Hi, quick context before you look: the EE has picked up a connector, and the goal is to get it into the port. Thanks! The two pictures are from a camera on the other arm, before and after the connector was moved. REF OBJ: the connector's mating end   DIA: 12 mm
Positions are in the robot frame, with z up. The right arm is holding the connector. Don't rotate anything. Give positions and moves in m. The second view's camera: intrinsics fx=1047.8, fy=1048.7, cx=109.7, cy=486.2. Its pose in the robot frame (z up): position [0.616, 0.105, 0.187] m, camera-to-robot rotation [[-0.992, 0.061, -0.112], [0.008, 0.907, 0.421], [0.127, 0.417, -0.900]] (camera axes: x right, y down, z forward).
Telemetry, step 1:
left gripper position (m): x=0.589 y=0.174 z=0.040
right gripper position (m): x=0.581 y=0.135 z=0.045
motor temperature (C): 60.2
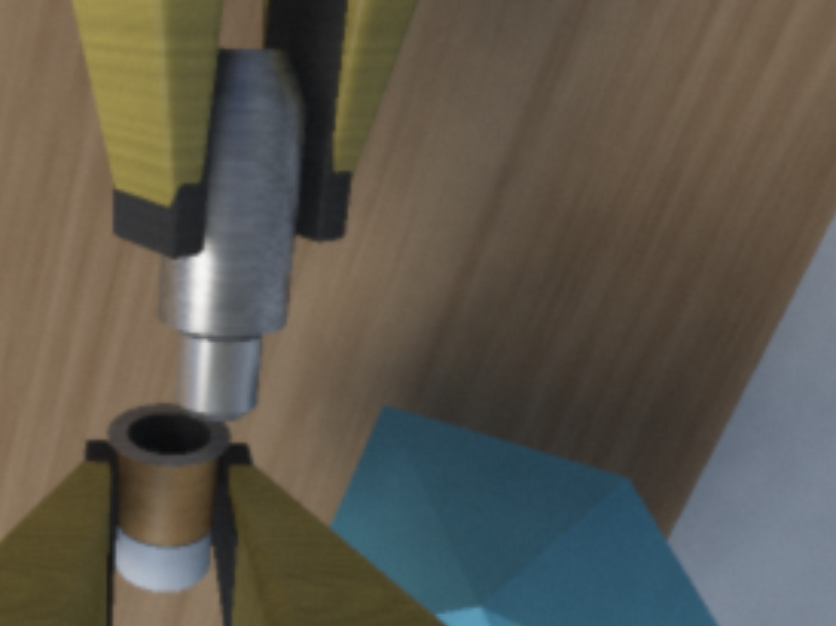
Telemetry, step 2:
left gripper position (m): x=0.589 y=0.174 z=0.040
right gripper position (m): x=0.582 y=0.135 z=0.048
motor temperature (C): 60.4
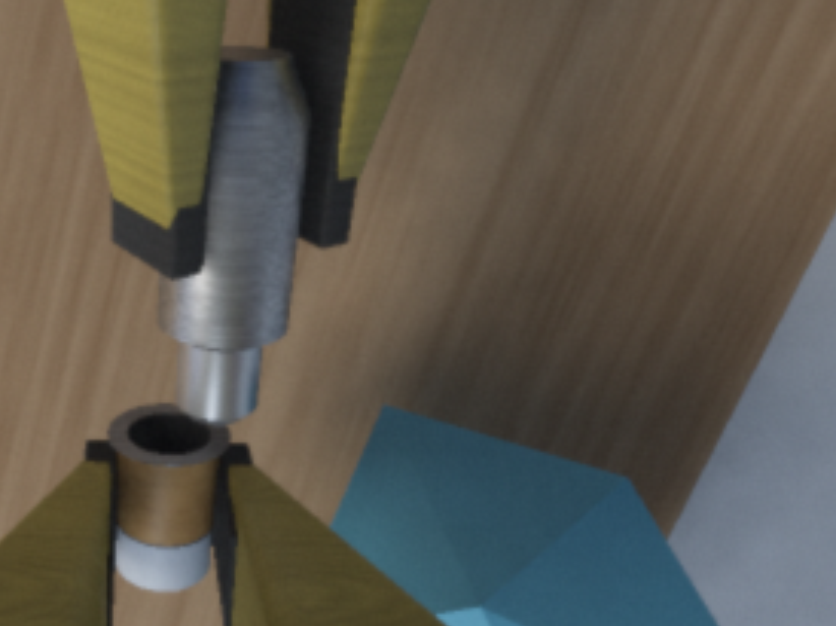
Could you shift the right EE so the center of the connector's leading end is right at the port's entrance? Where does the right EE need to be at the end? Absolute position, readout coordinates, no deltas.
x=0.589 y=0.138 z=0.049
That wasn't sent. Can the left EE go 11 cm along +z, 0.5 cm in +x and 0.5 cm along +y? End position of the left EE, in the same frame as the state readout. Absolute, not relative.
x=0.594 y=0.179 z=0.150
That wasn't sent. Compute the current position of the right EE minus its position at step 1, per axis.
x=0.001 y=0.000 z=0.003
